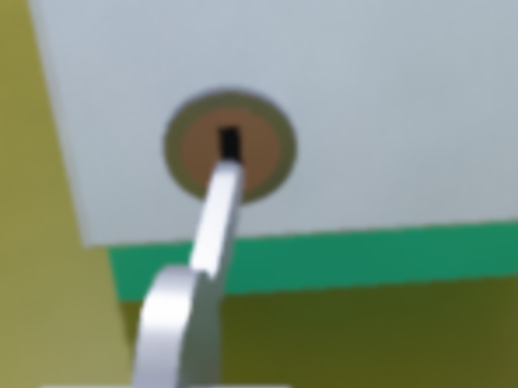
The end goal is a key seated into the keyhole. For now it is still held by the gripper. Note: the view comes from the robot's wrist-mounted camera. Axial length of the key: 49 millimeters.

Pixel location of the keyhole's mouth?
[230, 151]
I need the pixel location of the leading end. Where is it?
[232, 174]
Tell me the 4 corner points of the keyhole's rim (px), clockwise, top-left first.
[217, 126], [240, 125], [243, 175], [221, 176]
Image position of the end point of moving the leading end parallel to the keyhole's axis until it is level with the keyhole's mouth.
[230, 127]
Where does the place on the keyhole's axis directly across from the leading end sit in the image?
[233, 199]
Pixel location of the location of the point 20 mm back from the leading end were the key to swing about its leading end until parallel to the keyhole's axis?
[238, 278]
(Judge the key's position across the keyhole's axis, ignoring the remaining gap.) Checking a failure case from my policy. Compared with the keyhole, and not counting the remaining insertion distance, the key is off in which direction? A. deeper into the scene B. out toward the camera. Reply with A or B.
B
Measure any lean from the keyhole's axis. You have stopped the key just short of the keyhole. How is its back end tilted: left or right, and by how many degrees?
Left, 9°
